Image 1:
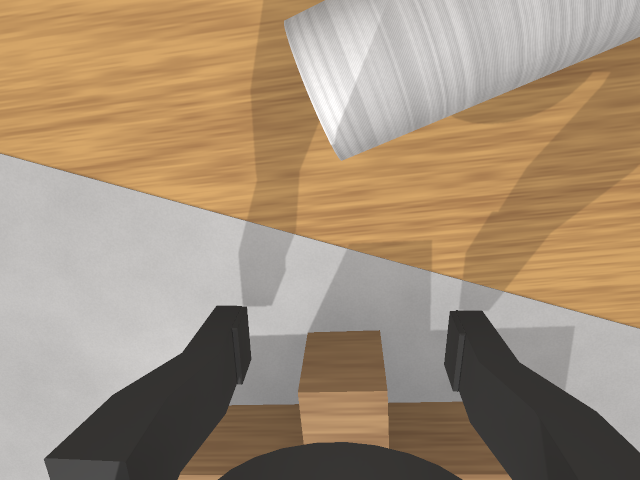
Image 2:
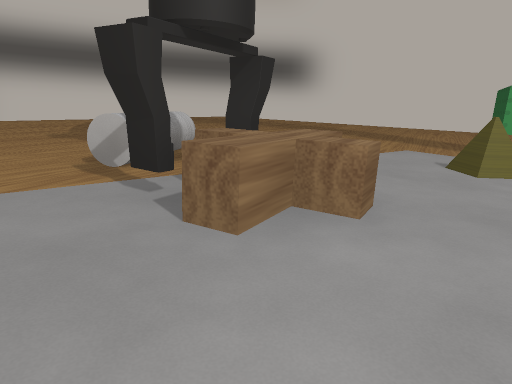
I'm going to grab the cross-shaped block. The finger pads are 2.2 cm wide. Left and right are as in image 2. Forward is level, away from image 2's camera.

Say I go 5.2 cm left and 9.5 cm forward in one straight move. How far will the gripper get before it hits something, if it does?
About 6.6 cm
